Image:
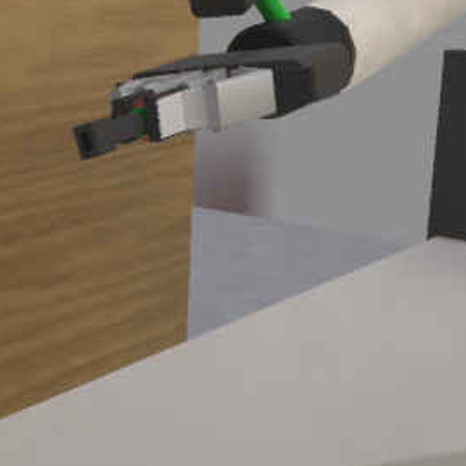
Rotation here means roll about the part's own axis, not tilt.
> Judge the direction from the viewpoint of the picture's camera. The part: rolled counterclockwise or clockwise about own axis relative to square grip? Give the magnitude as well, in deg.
10° counterclockwise
